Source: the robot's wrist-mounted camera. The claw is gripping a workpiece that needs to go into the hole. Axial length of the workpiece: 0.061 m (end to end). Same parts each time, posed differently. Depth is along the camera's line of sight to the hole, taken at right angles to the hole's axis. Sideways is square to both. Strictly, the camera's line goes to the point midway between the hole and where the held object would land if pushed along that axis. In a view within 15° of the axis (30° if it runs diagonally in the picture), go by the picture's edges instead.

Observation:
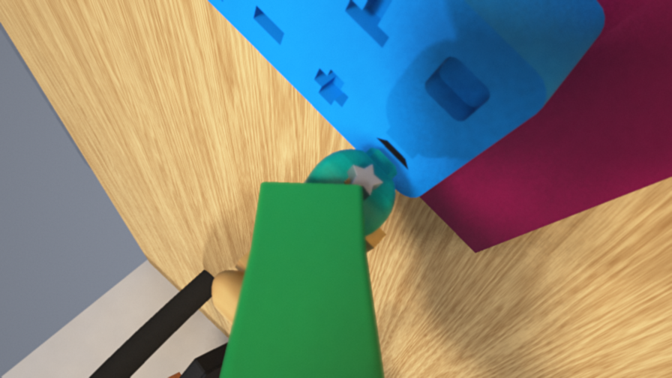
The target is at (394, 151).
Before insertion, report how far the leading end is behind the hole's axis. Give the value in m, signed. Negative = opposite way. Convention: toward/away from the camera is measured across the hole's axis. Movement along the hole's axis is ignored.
0.0000
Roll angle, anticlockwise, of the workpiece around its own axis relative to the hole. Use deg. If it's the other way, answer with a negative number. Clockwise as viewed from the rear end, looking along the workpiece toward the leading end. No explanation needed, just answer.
0
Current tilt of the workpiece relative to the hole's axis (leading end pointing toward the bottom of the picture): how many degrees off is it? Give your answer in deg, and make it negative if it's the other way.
0
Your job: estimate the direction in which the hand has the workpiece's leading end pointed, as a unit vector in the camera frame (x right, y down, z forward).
[0.63, -0.60, 0.49]
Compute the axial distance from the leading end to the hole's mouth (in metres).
0.0040

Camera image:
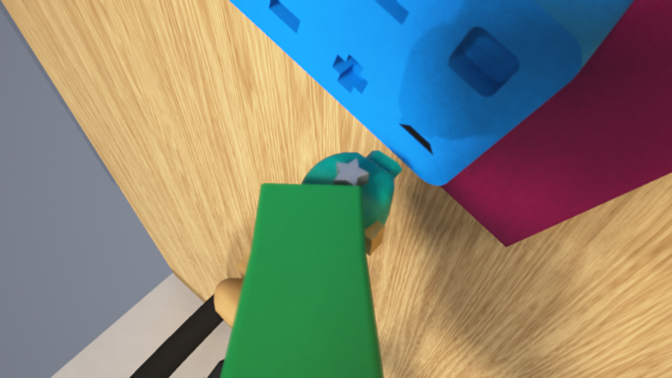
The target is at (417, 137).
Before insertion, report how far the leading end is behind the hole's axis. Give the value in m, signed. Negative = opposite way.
0.0062
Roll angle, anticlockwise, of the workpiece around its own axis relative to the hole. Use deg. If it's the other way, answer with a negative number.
18
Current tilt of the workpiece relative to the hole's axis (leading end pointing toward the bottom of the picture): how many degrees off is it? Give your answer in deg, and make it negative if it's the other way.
0
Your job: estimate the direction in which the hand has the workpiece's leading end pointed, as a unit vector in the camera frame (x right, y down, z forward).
[0.65, -0.64, 0.40]
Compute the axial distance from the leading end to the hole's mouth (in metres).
0.0079

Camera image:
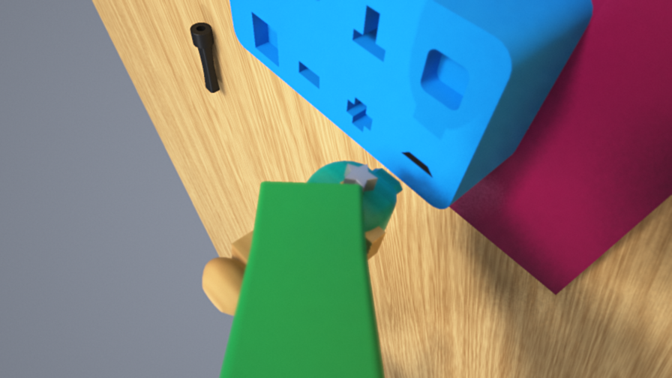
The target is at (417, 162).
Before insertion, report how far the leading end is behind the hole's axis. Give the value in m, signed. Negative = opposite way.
-0.0017
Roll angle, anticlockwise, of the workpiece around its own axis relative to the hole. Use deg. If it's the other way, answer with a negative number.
-1
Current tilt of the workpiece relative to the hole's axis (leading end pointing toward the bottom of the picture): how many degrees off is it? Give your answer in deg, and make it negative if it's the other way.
1
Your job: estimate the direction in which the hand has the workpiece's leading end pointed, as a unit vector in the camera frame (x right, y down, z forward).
[0.70, -0.45, 0.56]
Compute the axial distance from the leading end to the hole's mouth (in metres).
0.0122

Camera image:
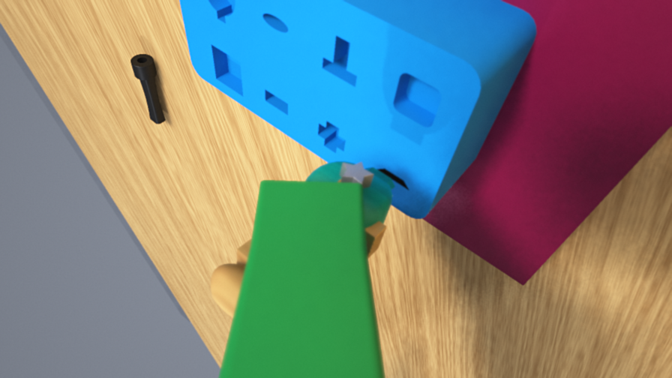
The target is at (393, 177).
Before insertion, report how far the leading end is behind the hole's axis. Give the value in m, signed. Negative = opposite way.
-0.0083
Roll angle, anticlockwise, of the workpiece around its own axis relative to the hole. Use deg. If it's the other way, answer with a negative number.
0
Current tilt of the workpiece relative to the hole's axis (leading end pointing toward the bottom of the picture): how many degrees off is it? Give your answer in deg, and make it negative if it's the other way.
3
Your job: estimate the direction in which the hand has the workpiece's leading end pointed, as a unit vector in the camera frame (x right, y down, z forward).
[0.61, -0.47, 0.63]
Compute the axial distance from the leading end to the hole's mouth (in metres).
0.0094

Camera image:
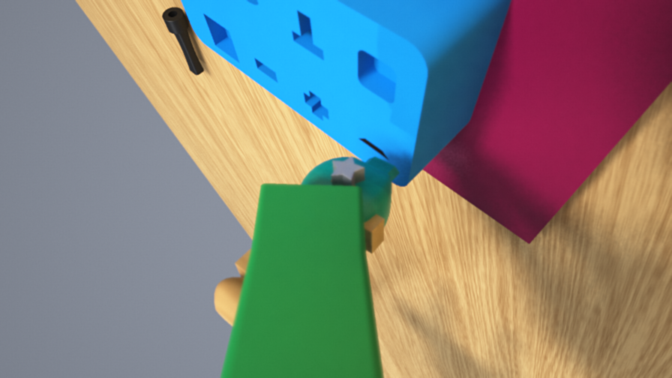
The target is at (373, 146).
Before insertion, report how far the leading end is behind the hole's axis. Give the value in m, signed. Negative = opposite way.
-0.0137
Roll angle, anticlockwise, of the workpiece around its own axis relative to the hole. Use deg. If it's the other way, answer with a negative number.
9
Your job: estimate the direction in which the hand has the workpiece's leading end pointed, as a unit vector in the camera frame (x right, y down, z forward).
[0.63, -0.60, 0.49]
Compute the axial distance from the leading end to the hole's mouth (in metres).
0.0078
